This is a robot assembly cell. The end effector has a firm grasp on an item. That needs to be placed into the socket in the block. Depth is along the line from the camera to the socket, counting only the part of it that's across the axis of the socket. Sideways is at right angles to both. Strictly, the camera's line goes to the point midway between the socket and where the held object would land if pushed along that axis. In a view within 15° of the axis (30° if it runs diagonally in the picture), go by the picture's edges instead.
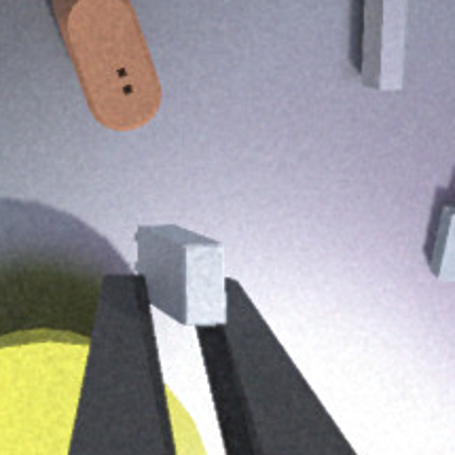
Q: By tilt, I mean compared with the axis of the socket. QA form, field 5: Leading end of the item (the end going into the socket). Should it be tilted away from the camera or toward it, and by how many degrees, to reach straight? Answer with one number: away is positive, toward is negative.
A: -11°
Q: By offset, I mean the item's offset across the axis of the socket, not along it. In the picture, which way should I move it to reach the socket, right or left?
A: right
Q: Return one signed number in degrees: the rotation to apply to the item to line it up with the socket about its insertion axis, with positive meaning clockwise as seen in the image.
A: -21
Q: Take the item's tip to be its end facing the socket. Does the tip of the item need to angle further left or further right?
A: Further right
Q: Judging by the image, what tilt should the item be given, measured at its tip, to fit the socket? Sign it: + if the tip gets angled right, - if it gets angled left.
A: 15°
